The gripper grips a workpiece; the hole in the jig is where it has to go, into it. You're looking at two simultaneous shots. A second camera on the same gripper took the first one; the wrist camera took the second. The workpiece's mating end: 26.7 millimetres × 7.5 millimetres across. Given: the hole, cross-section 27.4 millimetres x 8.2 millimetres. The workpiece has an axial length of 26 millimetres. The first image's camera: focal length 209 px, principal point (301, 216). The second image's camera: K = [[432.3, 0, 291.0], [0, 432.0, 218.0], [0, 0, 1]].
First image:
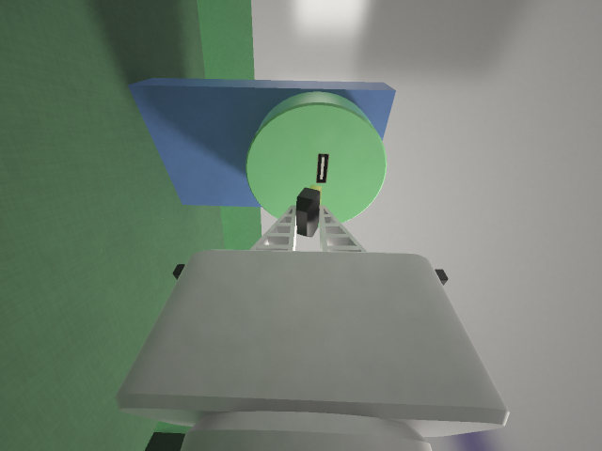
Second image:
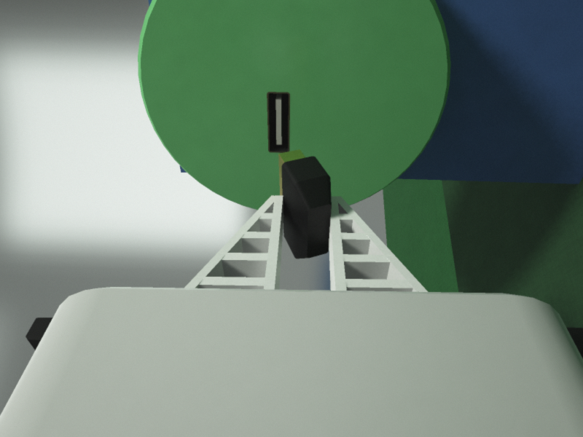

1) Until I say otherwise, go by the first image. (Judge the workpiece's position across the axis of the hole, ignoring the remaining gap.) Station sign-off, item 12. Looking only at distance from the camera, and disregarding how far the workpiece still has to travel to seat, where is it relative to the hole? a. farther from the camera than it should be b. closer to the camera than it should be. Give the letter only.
a
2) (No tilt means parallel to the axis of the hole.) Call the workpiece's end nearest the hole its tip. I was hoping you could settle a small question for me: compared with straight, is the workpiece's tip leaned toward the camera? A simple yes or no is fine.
No
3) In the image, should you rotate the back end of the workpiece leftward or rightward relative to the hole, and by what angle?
Rightward, 22°
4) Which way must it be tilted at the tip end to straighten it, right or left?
left
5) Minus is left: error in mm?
-6 mm
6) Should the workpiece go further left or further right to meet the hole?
right
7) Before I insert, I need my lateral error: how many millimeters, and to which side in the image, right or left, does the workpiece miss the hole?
6 mm, left
